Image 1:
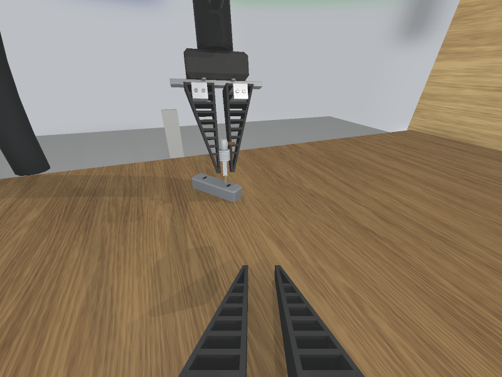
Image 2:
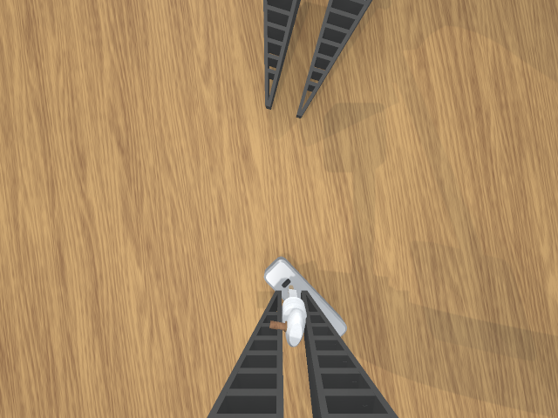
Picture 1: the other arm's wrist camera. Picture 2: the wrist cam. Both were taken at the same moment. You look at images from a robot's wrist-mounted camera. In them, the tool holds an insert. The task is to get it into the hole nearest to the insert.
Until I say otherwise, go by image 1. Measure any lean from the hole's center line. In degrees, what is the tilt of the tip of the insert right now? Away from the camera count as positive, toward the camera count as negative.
-6°

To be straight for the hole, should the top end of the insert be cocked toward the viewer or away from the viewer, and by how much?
Toward the viewer, 6°

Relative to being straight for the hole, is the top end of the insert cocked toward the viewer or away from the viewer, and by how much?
Away from the viewer, 6°

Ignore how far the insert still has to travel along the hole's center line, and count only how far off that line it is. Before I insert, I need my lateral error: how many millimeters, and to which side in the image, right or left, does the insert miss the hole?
3.6 mm, left

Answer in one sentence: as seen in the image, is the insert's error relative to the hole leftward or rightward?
Its error is leftward.

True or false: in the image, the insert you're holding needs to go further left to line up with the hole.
False

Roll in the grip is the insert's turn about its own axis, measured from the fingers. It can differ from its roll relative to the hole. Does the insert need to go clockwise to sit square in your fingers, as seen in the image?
No

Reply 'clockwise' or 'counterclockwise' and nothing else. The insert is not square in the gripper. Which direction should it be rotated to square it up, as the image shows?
counterclockwise

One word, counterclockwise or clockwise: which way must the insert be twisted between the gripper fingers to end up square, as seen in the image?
counterclockwise

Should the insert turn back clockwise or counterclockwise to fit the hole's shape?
clockwise

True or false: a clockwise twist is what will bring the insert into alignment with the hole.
True

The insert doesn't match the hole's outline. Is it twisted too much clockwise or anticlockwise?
anticlockwise

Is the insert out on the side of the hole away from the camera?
Yes

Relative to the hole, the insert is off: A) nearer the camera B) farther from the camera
B

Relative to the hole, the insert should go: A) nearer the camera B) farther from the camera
A
